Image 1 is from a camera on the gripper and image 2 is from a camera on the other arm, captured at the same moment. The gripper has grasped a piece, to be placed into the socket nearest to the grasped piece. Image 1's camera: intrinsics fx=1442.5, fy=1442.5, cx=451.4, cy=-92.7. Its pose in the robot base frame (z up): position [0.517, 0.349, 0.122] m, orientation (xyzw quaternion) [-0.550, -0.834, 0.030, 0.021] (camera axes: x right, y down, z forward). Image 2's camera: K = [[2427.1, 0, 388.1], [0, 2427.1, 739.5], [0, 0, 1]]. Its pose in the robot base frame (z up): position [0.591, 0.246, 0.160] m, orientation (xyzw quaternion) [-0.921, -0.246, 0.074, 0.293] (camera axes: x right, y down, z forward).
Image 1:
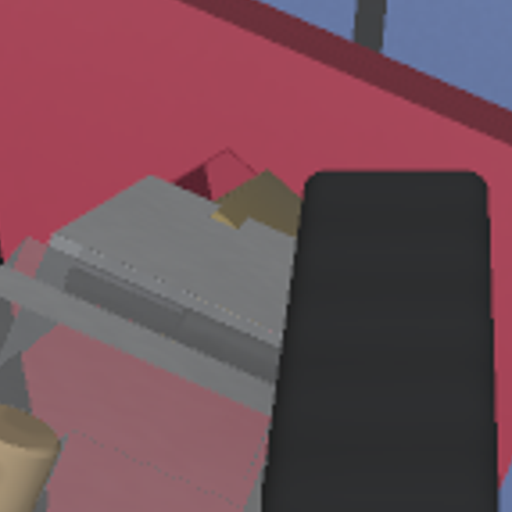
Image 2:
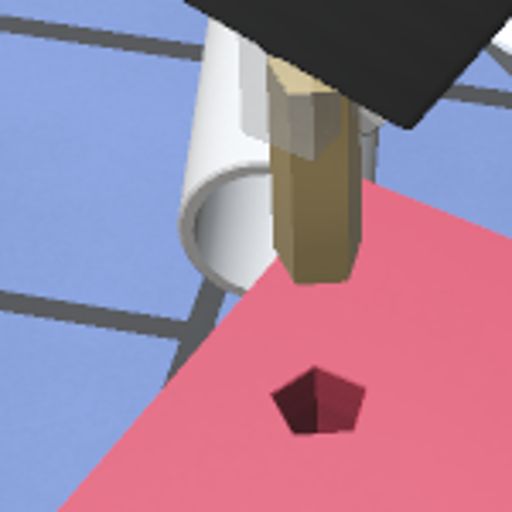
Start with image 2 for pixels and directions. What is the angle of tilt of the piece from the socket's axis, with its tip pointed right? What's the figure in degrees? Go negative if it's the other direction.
0
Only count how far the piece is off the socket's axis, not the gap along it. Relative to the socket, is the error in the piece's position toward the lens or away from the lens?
Away from the lens
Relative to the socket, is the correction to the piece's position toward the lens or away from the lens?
Toward the lens
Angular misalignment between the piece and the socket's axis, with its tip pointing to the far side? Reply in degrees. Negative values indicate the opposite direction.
0
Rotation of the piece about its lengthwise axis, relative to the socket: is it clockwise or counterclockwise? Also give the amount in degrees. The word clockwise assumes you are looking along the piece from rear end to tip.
0°
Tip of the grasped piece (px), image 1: (262, 228)
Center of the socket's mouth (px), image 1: (221, 210)
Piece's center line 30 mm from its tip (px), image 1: (124, 387)
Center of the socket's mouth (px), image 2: (320, 402)
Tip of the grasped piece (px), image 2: (318, 258)
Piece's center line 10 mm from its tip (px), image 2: (316, 137)
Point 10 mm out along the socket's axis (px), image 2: (317, 293)
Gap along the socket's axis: 10 mm
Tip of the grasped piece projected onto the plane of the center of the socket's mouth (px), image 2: (320, 363)
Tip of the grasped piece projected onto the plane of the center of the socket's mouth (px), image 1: (284, 203)
